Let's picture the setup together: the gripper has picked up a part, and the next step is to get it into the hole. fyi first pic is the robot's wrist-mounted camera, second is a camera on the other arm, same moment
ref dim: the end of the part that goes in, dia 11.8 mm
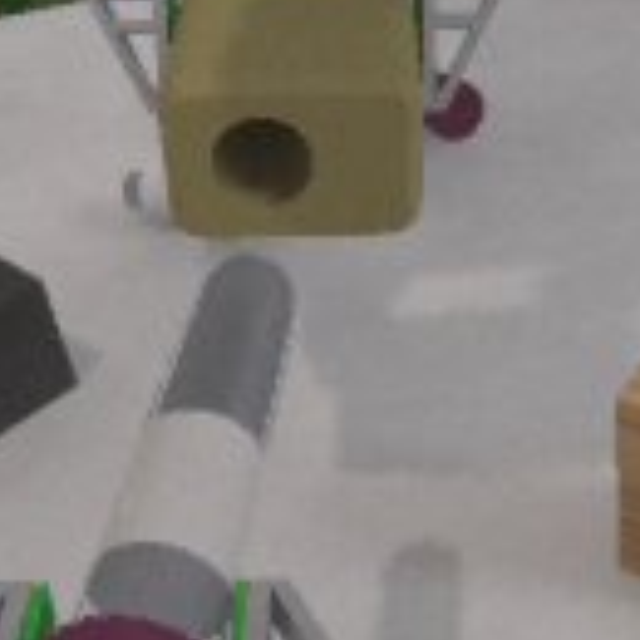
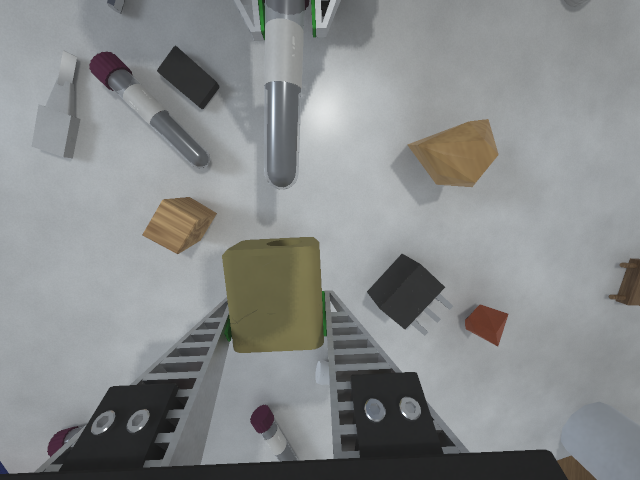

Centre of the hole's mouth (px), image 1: (262, 163)
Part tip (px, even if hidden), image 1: (257, 270)
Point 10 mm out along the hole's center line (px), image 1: (258, 207)
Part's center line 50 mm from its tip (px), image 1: (154, 613)
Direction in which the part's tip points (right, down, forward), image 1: [0.10, -0.58, 0.81]
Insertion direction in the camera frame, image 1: [-0.01, -0.62, 0.78]
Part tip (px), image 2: (281, 189)
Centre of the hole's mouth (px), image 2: (284, 242)
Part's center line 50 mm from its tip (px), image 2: (284, 24)
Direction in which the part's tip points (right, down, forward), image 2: [-0.06, 0.97, 0.22]
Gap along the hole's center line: 18.6 mm
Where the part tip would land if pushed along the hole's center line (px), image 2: (285, 241)
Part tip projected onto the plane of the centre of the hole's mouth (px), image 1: (264, 183)
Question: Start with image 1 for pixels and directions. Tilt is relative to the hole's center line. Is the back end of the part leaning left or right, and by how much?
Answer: Left, 6.5°
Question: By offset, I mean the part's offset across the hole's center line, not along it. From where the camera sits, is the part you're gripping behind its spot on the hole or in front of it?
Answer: Behind
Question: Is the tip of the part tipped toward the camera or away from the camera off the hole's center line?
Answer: Away
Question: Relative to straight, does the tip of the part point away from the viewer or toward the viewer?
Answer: away
